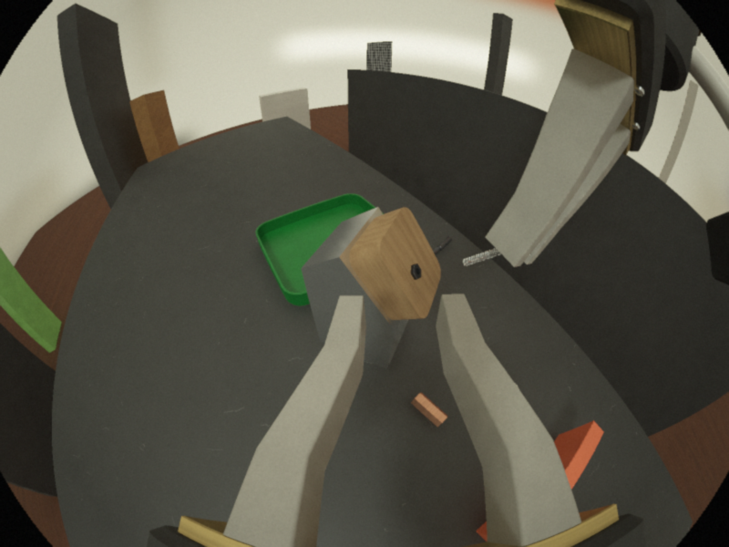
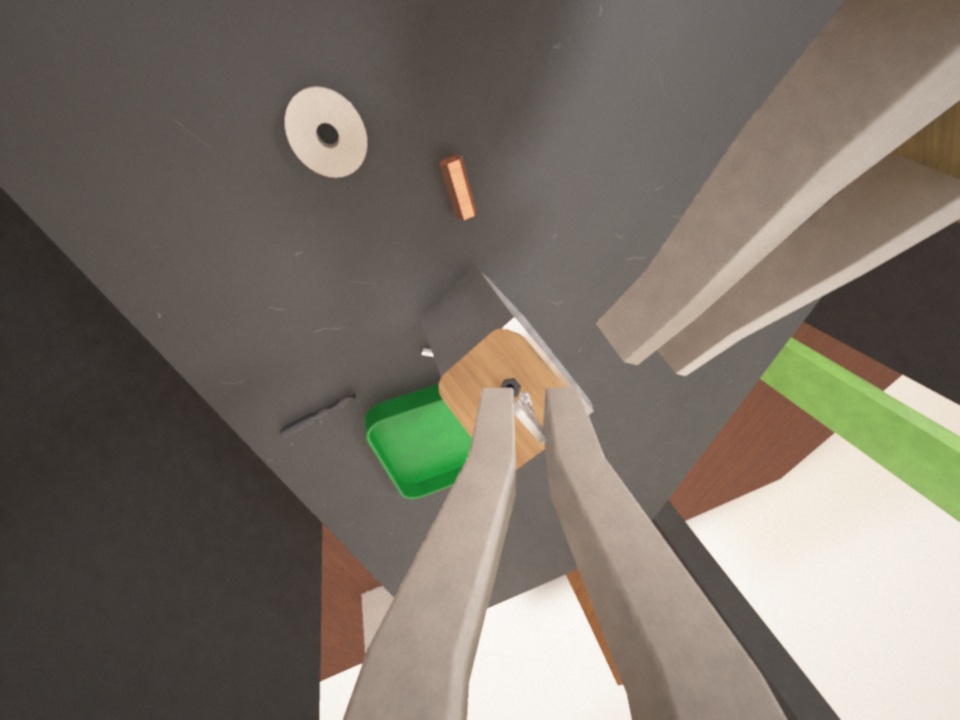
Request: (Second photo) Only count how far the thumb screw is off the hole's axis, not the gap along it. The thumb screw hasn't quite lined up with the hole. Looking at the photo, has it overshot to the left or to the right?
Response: It has overshot to the right.
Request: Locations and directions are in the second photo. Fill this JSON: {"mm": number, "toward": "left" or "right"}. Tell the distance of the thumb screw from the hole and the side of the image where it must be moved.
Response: {"mm": 13.4, "toward": "left"}
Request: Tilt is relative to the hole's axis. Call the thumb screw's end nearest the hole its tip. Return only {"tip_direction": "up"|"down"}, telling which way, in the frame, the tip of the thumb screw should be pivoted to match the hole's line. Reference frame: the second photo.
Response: {"tip_direction": "down"}
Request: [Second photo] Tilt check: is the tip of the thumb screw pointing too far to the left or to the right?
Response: left
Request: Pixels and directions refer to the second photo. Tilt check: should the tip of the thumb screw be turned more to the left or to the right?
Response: right
